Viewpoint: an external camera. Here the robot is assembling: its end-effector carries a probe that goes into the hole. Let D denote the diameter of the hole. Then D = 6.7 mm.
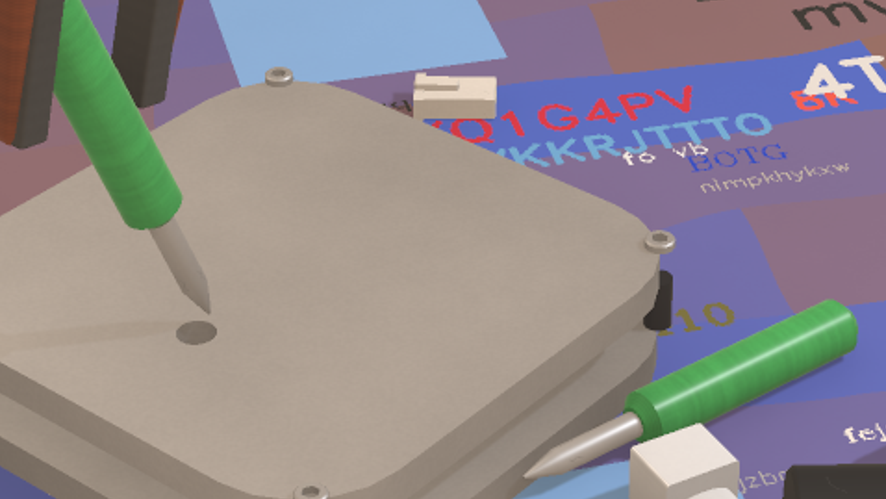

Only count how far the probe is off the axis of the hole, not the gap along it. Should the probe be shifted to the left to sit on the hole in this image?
Yes
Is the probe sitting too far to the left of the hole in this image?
No
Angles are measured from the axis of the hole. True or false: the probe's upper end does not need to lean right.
false
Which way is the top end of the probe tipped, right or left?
It's tipped left.
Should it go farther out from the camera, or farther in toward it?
Farther in toward the camera, 2.7 mm.
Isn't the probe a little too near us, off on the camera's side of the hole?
No
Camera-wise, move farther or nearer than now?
Nearer
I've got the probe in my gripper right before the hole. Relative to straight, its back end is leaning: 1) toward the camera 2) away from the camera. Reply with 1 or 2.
1
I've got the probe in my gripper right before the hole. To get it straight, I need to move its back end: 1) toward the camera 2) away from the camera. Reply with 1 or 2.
2
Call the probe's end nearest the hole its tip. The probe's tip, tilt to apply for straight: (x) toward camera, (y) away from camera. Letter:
x
